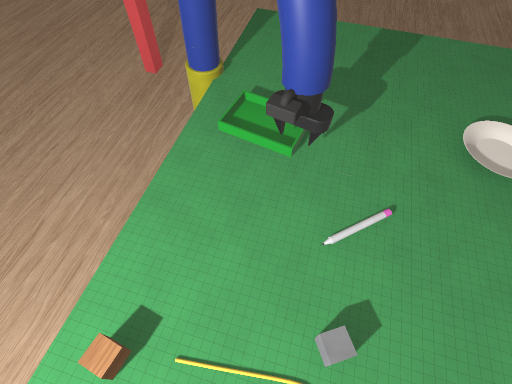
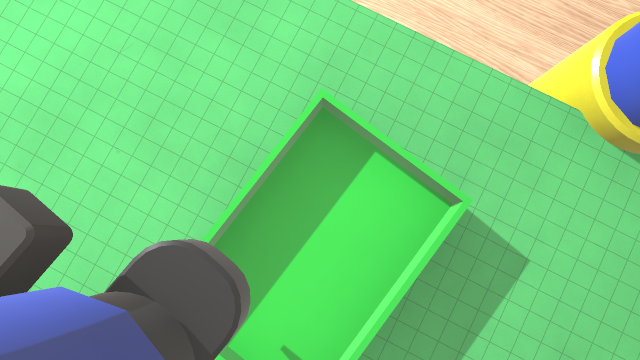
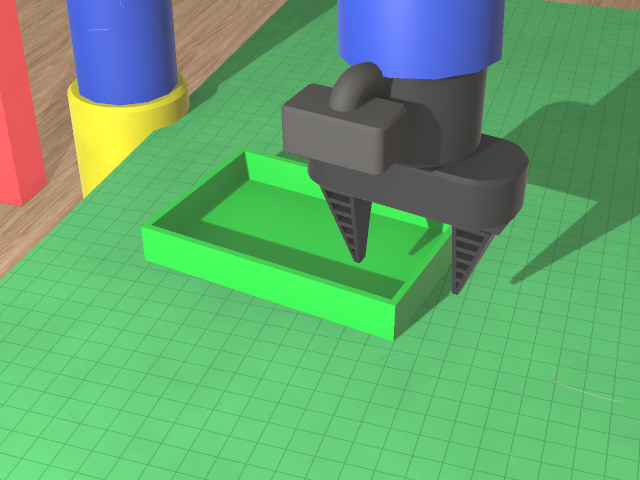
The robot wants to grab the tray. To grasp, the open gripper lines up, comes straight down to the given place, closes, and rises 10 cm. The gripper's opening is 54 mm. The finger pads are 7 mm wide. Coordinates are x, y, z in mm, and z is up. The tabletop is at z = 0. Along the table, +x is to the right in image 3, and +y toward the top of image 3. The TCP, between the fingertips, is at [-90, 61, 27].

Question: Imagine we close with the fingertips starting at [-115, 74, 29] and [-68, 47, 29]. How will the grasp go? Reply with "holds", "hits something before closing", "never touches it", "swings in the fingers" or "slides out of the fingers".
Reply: never touches it
